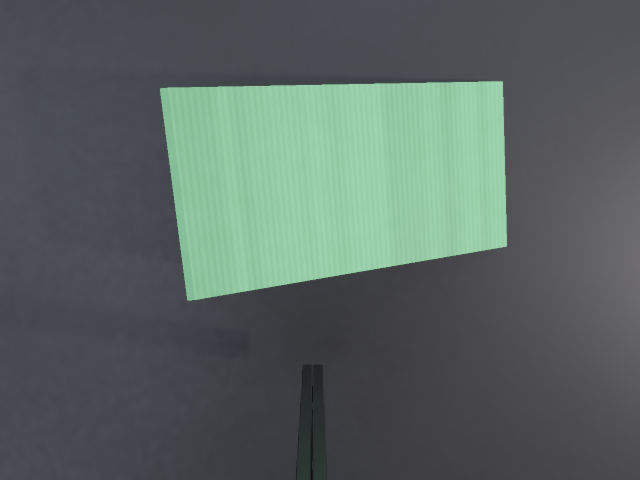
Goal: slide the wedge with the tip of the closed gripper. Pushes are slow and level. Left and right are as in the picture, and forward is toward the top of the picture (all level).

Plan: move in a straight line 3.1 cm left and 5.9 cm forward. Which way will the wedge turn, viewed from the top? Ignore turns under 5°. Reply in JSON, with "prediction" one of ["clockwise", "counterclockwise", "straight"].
{"prediction": "clockwise"}

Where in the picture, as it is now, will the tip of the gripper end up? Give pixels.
(208, 194)

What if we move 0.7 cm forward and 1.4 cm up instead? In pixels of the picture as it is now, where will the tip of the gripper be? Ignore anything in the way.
(312, 375)
